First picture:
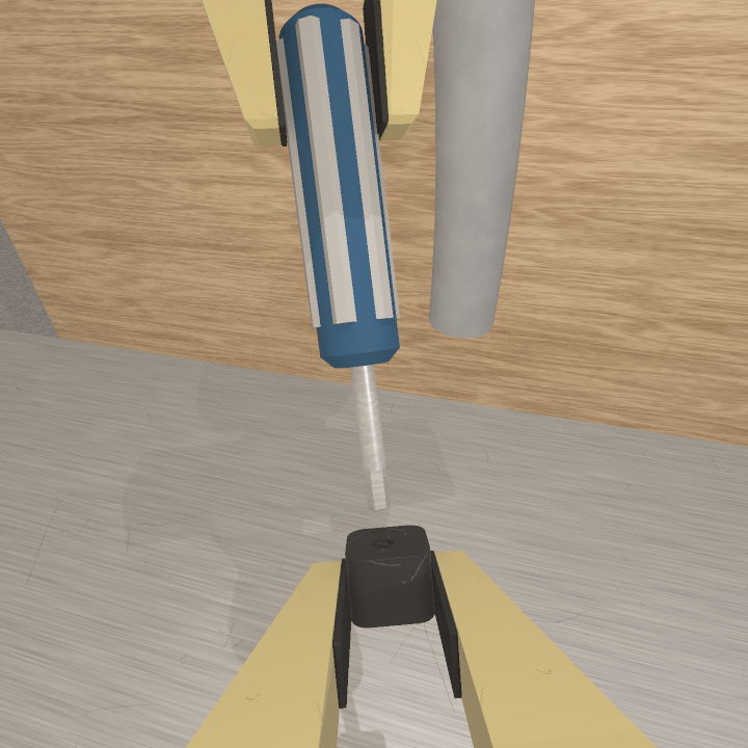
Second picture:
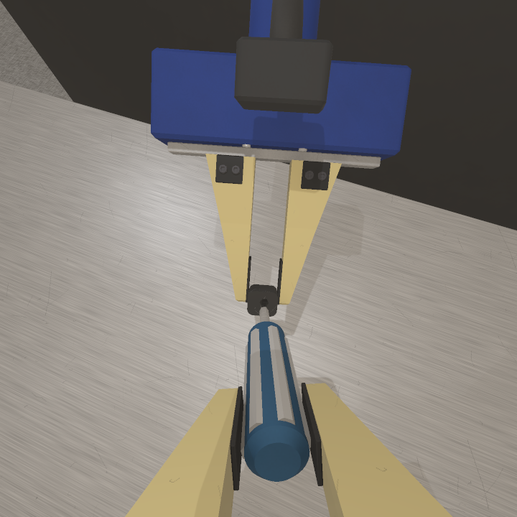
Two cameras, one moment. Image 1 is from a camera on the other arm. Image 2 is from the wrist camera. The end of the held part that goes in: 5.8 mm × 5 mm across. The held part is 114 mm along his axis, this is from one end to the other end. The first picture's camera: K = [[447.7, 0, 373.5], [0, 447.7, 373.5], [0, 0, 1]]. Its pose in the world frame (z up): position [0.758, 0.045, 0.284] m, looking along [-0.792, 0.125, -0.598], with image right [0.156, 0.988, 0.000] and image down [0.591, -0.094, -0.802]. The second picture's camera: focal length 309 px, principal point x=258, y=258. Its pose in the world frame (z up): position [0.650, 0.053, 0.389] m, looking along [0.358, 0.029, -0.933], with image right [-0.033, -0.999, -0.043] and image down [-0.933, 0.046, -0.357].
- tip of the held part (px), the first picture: x=379, y=507
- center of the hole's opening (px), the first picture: x=382, y=543
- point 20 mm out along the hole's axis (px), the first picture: x=375, y=463
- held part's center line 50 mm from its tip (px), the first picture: x=354, y=304
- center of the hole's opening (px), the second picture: x=264, y=302
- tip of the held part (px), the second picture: x=263, y=310
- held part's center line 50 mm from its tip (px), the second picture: x=267, y=349
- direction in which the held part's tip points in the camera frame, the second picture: [-0.02, -0.21, 0.98]
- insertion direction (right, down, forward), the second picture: [0.02, -0.20, 0.98]
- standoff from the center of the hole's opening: 8.2 mm
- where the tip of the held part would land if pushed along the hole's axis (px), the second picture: x=263, y=306
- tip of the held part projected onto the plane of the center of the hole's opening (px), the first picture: x=382, y=539
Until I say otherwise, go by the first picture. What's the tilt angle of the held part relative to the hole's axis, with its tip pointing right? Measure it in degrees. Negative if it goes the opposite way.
2
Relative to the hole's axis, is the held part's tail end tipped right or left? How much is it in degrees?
left, 2°
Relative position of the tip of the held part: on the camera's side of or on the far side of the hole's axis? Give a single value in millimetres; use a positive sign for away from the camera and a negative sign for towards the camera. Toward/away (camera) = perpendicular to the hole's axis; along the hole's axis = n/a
2.3
